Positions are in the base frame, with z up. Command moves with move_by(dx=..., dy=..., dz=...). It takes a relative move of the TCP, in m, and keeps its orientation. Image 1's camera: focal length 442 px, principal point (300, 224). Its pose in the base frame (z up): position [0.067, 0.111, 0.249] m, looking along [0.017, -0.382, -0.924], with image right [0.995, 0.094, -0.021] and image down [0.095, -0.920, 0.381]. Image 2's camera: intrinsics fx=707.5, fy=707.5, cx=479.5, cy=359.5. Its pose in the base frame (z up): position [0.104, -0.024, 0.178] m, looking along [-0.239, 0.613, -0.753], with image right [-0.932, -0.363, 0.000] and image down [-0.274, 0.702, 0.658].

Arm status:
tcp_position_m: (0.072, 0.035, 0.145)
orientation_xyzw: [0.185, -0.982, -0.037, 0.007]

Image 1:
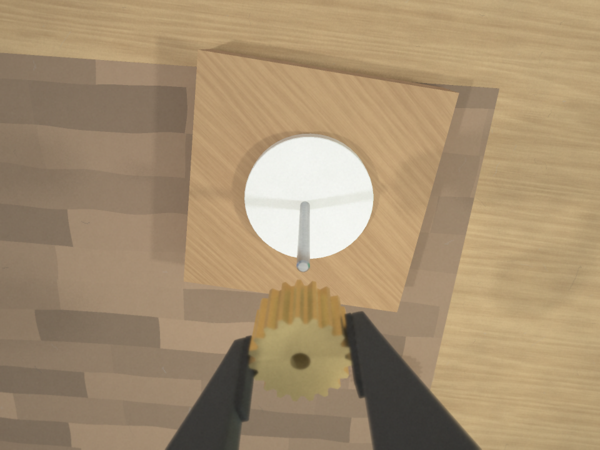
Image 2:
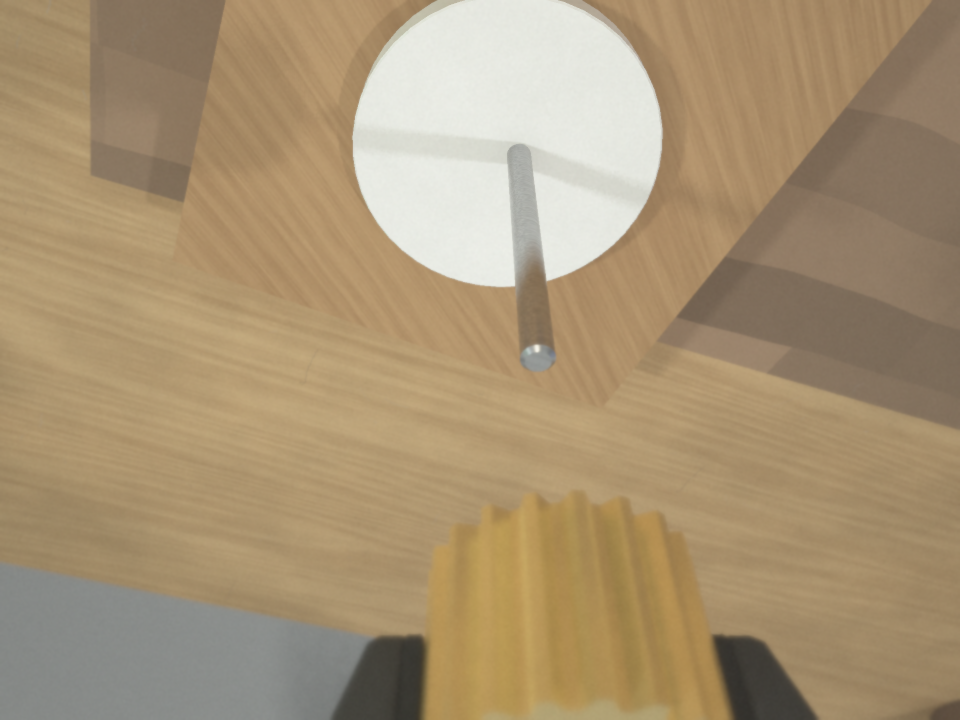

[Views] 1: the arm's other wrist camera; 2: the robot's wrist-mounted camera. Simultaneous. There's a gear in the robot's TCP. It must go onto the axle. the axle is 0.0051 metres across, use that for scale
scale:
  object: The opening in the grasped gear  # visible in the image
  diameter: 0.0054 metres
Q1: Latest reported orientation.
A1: [0.185, -0.982, -0.037, 0.007]
